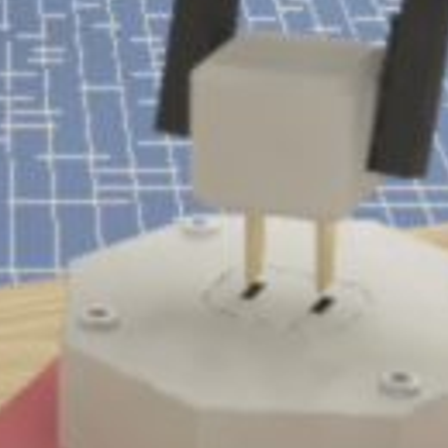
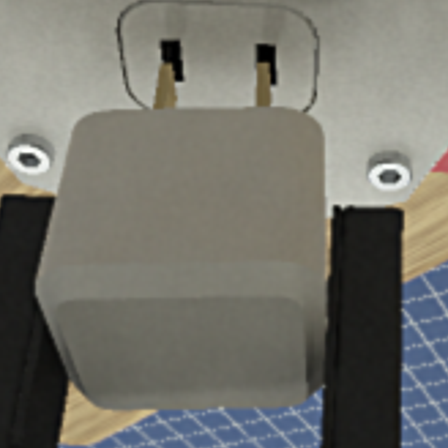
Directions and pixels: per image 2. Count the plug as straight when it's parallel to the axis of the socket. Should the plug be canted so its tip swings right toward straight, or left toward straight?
Right
